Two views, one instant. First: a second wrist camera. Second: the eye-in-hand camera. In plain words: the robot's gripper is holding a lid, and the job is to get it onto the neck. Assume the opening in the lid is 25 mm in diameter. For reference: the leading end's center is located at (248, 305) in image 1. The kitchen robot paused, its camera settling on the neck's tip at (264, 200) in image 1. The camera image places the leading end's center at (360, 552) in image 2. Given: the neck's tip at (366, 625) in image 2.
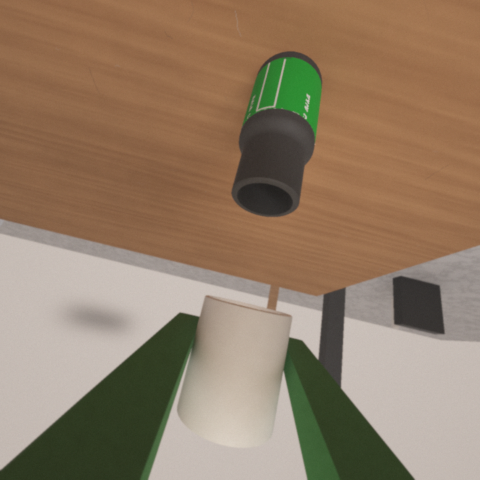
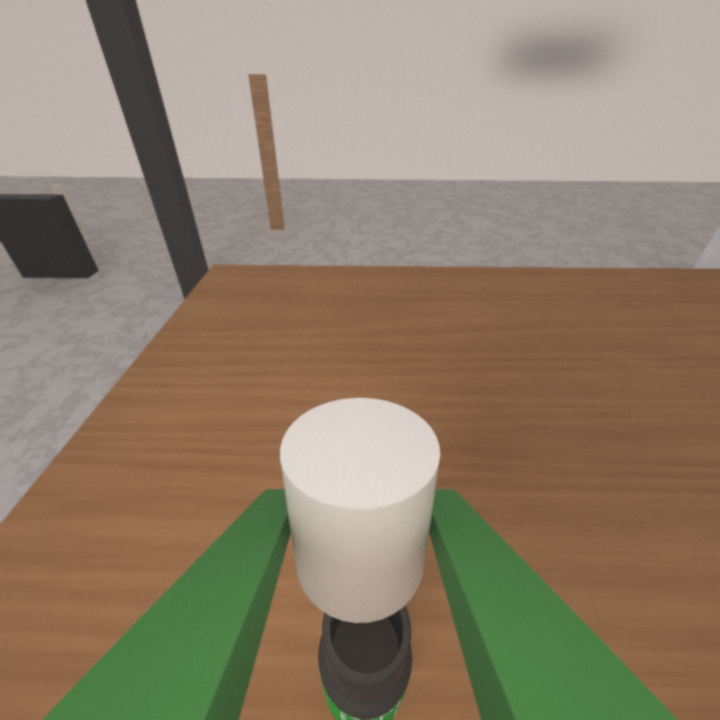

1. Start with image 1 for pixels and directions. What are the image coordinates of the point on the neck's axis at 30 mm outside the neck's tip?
(247, 281)

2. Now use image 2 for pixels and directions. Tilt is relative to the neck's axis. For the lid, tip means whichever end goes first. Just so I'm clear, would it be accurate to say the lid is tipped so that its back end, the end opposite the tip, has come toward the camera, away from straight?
No

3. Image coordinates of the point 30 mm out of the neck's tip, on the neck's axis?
(369, 580)

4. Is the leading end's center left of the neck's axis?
Yes

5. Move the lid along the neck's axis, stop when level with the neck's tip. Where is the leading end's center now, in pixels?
(359, 611)

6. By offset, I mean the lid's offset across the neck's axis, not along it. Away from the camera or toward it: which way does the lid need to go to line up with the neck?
toward

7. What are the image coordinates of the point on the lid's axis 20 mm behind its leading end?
(360, 487)

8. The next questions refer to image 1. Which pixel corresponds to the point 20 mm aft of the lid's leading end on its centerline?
(233, 373)

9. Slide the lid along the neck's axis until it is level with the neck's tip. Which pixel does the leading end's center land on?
(267, 206)
